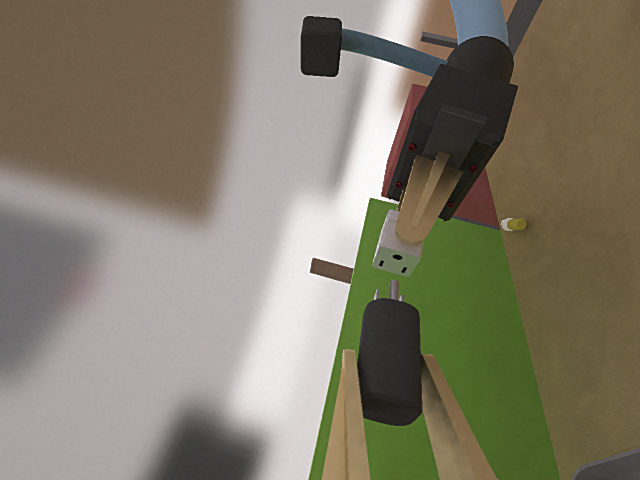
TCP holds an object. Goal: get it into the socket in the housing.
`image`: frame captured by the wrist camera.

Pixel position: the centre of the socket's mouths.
[394, 262]

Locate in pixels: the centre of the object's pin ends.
[391, 289]

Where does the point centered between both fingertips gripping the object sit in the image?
[384, 358]

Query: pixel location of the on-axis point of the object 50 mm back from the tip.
[386, 387]

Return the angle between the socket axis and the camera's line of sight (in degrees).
59.7°

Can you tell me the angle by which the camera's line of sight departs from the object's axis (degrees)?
50.9°

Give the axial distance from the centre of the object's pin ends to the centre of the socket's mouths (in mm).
15 mm

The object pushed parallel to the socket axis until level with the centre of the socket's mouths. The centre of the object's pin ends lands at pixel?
[397, 263]

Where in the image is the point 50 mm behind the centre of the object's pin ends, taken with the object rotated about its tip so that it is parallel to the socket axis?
[369, 391]

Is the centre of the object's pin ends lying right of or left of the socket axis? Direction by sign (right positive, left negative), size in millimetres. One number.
1

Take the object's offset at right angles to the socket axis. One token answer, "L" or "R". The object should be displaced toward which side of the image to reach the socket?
L

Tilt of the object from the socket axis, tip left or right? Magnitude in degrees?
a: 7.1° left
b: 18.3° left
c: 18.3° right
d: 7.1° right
a

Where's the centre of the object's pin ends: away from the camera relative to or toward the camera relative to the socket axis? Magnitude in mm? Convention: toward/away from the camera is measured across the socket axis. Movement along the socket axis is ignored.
away, 1 mm

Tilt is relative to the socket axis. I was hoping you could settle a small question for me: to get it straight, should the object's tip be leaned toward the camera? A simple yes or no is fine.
Yes

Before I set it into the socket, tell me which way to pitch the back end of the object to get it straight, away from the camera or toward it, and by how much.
Away from the camera by 13.9°
